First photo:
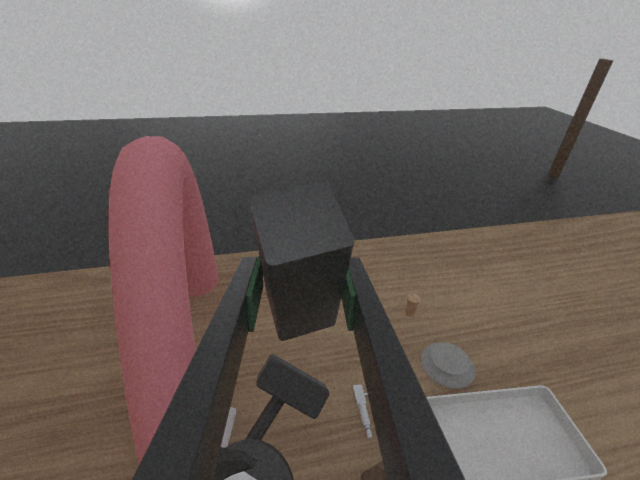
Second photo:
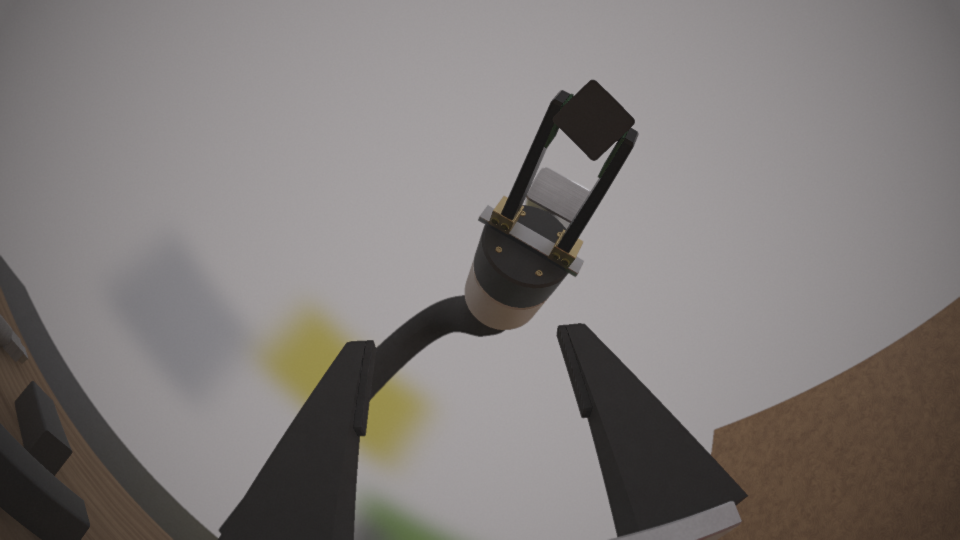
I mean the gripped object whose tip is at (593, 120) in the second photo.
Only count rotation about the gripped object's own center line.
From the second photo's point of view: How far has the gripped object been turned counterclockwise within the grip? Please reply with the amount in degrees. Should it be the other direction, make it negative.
-17
